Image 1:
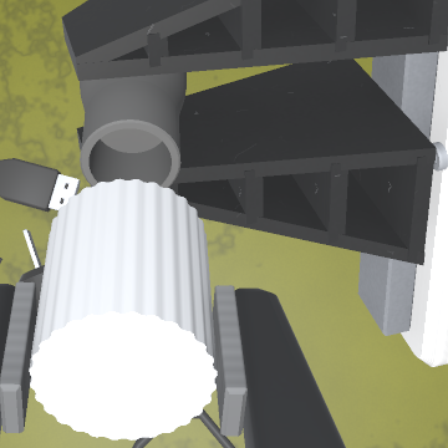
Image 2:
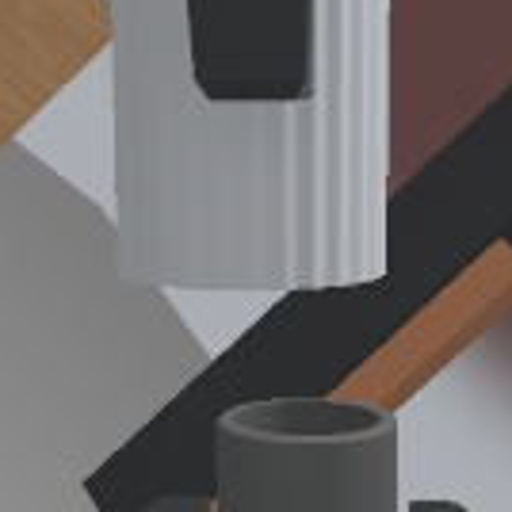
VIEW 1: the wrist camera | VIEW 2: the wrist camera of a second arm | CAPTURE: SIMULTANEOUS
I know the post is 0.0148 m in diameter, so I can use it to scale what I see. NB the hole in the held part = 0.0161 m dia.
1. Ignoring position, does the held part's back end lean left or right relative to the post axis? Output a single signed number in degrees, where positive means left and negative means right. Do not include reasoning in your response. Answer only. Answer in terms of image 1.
0
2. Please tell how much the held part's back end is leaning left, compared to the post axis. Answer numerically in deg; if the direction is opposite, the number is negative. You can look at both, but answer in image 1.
0
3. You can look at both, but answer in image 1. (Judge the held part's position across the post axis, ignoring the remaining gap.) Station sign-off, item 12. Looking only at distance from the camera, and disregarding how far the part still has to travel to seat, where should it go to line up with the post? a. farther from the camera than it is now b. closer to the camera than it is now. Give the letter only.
b
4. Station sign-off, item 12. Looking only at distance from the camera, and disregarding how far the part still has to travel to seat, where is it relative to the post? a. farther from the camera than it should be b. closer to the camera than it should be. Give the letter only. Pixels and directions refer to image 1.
a
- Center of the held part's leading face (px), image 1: (127, 241)
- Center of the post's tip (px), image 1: (130, 162)
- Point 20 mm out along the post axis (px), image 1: (126, 257)
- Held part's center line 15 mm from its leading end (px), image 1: (125, 324)
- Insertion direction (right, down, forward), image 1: [0.01, -0.51, 0.86]
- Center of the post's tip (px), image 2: (307, 417)
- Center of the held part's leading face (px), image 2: (251, 271)
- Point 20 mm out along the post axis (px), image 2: (307, 171)
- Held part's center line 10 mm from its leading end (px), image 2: (251, 146)
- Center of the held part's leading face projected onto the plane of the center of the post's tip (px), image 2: (252, 416)
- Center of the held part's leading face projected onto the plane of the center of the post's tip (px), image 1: (129, 187)
